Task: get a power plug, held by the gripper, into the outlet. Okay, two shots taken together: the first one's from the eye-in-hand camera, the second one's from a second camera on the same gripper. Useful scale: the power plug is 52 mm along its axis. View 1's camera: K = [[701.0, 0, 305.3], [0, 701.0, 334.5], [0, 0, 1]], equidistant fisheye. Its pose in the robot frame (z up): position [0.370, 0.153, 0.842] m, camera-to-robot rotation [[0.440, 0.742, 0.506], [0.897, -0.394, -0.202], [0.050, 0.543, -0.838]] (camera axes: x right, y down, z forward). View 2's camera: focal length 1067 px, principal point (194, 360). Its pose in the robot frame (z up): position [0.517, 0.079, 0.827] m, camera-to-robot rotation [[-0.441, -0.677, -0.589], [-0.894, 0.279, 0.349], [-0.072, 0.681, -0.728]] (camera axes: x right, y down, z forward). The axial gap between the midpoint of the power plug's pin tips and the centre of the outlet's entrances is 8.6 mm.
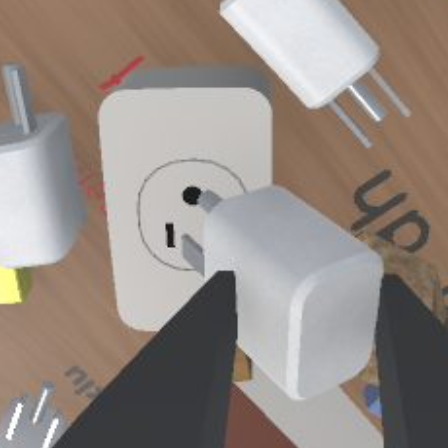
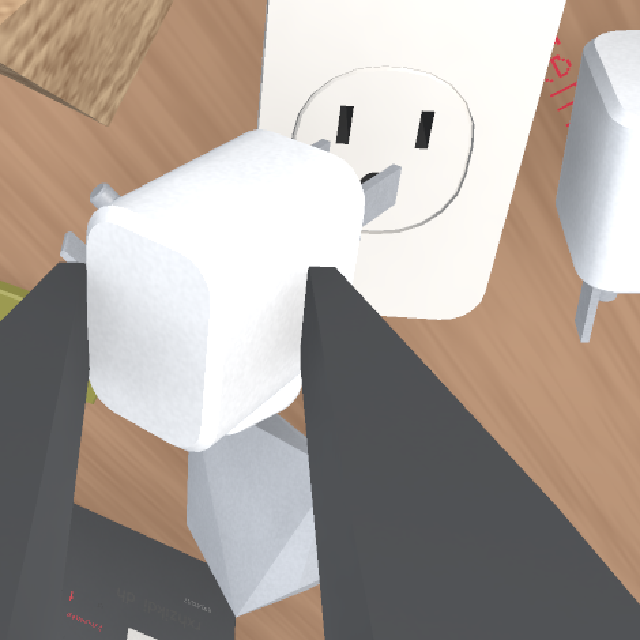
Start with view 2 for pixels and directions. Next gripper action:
Swing the power plug's back end 31.8° right and 15.2° to the far side, pivoting on its tip. Move the power plug 5 mm right and 2 mm to the near side. Then slide it straight in.
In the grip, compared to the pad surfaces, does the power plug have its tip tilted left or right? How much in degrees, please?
Right, 37.4°
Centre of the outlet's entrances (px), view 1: (193, 217)
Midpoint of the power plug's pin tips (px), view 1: (205, 219)
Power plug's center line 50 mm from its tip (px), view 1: (334, 328)
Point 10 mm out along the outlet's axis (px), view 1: (189, 233)
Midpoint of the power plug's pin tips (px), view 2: (354, 199)
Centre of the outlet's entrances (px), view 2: (379, 155)
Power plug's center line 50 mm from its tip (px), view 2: (152, 333)
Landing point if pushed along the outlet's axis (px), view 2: (353, 169)
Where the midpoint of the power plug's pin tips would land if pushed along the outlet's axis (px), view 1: (208, 206)
